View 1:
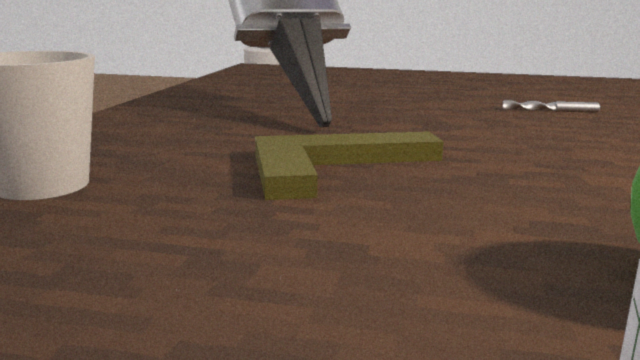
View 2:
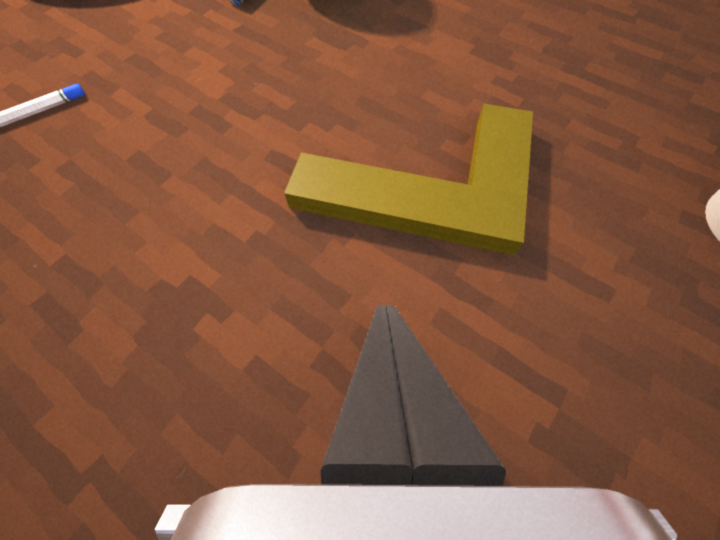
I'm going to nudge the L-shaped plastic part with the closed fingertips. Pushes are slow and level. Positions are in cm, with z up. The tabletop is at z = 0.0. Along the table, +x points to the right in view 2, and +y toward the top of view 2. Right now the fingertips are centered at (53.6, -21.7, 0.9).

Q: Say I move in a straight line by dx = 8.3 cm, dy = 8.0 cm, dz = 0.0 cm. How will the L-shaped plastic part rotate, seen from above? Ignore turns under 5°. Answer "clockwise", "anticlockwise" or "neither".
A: anticlockwise

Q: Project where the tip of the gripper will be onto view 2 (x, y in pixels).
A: (527, 176)

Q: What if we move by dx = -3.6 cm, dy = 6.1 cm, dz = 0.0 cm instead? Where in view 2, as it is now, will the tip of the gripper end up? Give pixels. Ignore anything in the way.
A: (315, 206)

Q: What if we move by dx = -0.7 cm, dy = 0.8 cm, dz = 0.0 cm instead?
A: (369, 298)

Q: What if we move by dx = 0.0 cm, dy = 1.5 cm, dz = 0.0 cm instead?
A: (384, 283)

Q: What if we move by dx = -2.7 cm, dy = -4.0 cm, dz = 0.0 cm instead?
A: (324, 404)

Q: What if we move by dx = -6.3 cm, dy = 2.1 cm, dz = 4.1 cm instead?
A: (228, 230)
